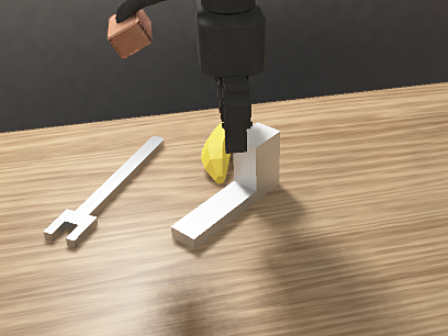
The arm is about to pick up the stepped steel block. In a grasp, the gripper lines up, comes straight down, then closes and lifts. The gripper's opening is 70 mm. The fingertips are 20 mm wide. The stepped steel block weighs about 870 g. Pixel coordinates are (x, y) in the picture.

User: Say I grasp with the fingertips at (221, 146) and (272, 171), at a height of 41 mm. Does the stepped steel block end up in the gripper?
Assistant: Yes.
